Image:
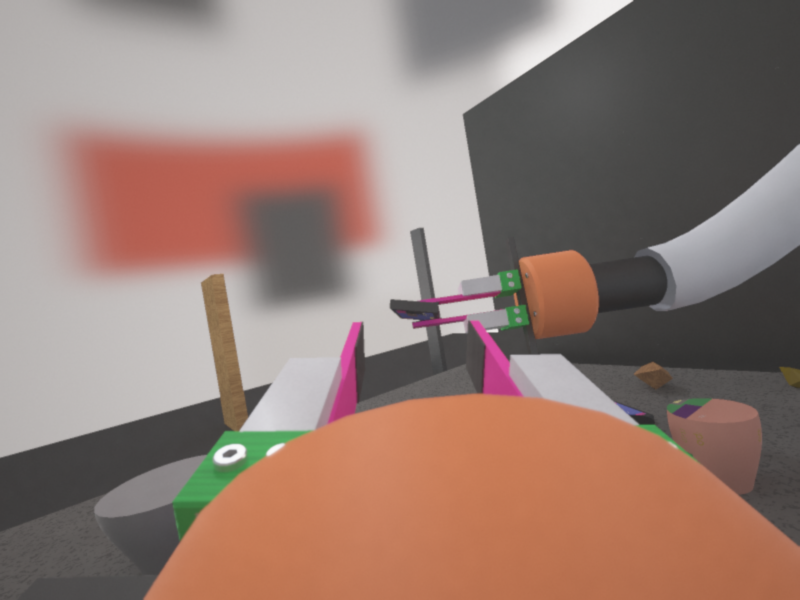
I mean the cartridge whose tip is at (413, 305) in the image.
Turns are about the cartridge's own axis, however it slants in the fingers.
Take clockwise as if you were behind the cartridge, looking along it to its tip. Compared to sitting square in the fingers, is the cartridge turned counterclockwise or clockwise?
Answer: Counterclockwise
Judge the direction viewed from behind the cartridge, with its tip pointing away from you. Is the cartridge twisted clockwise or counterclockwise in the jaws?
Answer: Counterclockwise
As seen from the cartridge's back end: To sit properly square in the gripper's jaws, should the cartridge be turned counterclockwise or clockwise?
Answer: Clockwise
